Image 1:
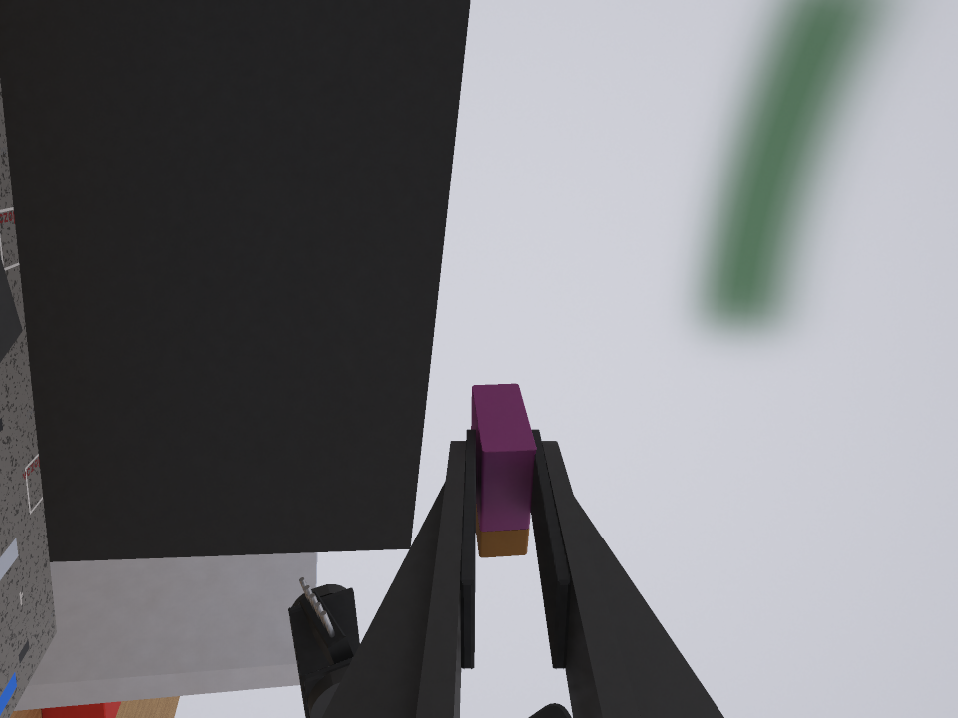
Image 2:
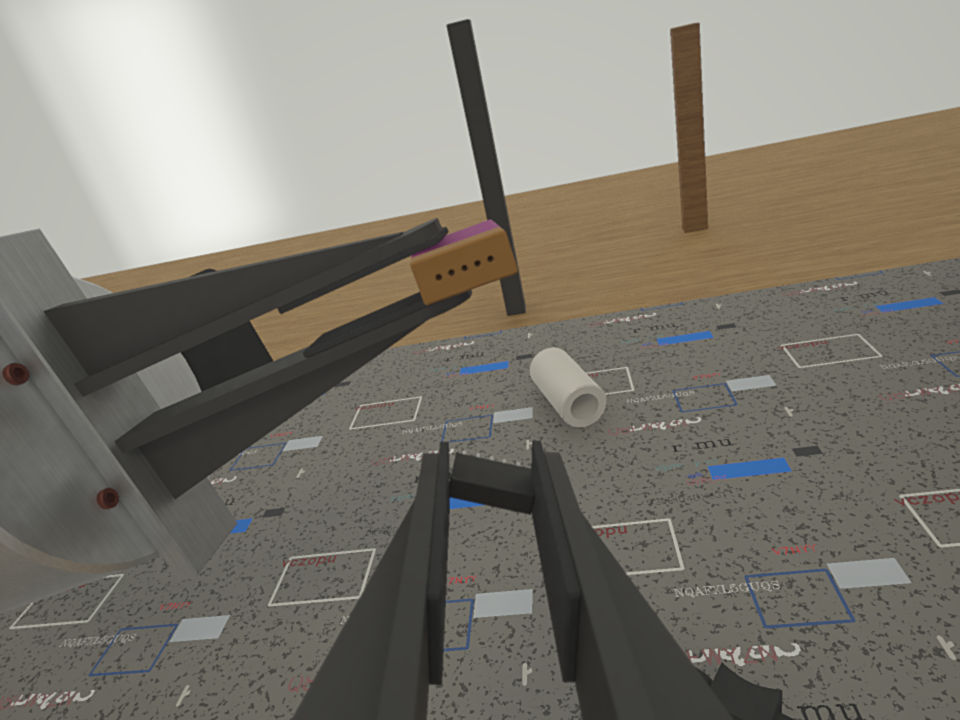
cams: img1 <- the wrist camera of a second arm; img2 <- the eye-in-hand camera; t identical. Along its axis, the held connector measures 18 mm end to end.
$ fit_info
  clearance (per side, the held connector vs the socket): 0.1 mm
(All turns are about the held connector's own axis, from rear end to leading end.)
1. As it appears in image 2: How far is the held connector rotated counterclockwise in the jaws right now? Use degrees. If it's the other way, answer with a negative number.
-12
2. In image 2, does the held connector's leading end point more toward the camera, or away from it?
away
